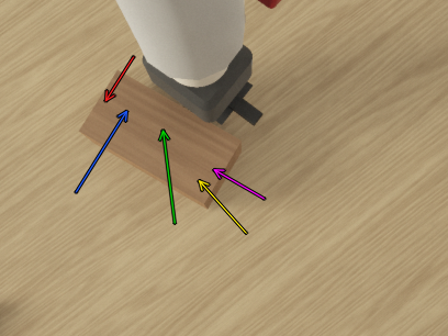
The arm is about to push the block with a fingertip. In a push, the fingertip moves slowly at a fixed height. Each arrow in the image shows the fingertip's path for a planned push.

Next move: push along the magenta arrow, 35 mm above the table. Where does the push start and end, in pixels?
From [264, 198] to [214, 169]

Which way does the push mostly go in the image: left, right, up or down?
left

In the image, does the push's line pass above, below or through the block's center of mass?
Through it

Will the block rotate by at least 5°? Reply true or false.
false
